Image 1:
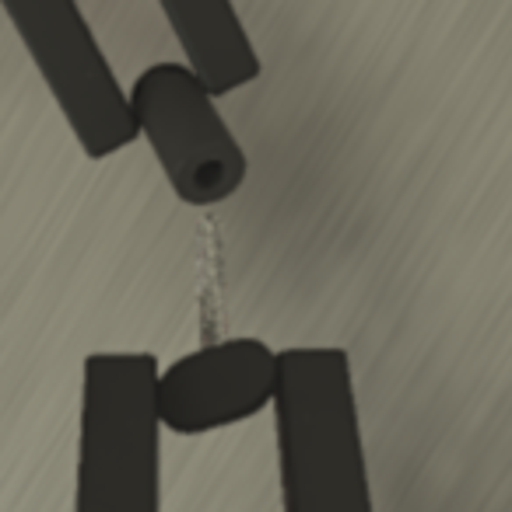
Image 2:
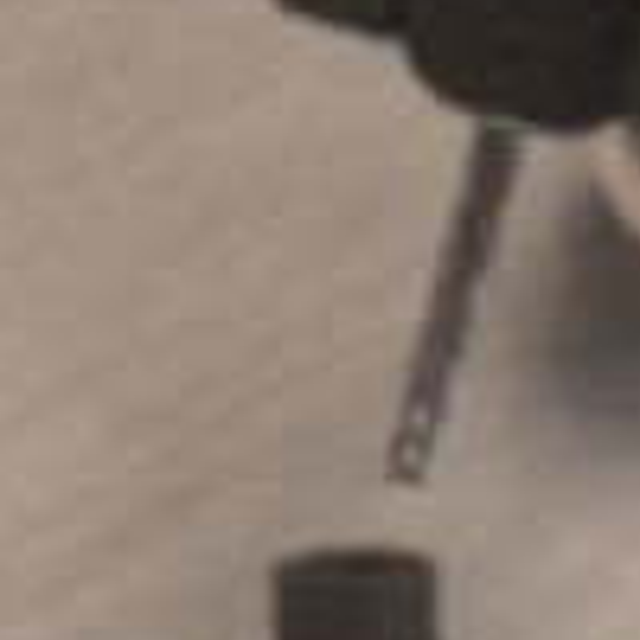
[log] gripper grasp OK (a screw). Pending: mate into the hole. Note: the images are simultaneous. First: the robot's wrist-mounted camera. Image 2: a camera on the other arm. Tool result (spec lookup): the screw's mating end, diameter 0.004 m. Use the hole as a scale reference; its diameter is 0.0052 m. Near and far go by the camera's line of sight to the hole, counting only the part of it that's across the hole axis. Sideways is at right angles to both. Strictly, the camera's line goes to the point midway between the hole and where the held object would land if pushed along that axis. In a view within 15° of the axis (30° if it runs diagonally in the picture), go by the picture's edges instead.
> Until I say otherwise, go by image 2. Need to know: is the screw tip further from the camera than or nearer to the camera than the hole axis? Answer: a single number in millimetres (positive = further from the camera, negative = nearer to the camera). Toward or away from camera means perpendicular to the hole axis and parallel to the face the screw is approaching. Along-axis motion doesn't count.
4.5

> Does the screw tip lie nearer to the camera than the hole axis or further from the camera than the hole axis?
further

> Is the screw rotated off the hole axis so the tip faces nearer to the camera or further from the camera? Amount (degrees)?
further, 6°

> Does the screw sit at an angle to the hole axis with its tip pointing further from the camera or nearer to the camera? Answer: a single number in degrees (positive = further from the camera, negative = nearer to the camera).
6

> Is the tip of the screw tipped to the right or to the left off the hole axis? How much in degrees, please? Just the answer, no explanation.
left, 17°
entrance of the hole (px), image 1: (210, 175)
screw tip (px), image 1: (208, 223)
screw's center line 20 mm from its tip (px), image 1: (213, 319)
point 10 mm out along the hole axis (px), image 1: (234, 217)
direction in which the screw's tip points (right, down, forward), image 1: [-0.04, -0.73, 0.68]
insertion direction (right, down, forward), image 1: [-0.34, -0.69, 0.64]
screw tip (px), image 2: (402, 488)
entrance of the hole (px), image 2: (354, 563)
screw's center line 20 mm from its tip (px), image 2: (478, 212)
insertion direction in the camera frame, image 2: [0.04, 0.95, 0.30]
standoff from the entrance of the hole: 4.3 mm
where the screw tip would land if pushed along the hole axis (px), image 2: (404, 547)
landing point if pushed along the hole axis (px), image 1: (199, 206)
